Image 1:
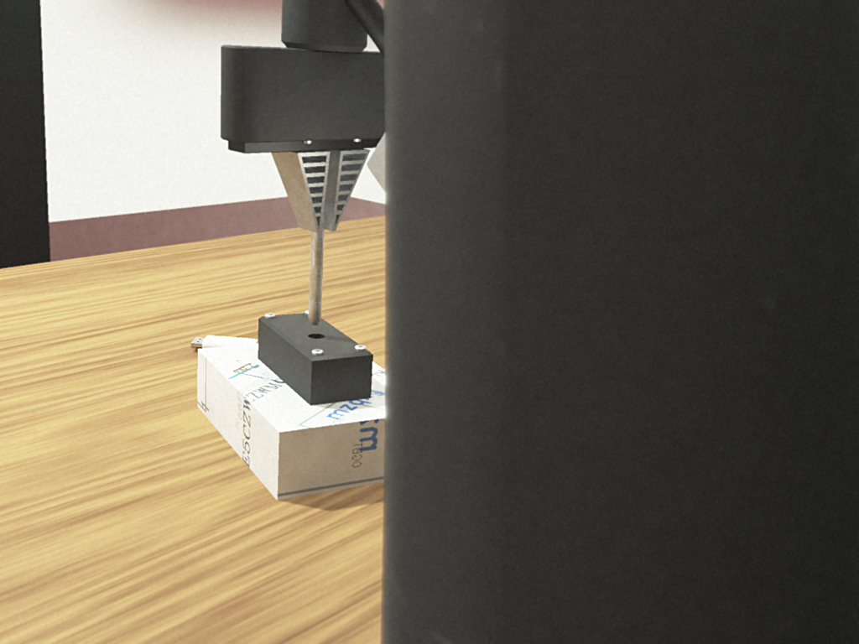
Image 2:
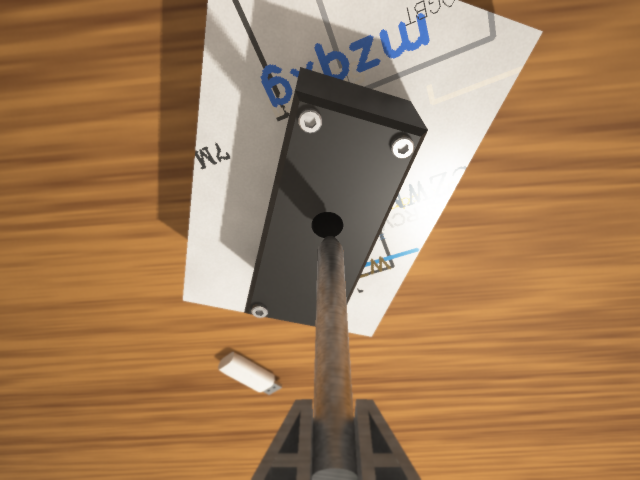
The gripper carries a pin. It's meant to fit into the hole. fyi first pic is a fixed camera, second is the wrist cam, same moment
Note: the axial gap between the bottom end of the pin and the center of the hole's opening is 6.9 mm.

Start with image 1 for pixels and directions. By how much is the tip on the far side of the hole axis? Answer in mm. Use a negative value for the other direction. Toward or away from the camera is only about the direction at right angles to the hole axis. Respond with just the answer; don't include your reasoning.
0.3

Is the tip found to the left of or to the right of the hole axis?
left

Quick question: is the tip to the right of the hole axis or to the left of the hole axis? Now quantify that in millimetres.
left, 1.3 mm

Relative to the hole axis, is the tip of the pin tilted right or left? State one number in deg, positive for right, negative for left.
0
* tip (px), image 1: (314, 324)
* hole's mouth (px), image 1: (316, 336)
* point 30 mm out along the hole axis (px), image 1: (318, 285)
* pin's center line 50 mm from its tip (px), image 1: (317, 237)
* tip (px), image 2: (330, 241)
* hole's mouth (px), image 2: (327, 225)
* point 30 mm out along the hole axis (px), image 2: (328, 293)
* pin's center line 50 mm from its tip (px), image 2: (333, 397)
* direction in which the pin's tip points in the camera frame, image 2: [0.00, -0.61, 0.79]
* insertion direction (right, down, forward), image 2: [0.00, -0.61, 0.79]
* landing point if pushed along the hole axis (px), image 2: (329, 228)
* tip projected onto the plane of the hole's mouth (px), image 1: (314, 335)
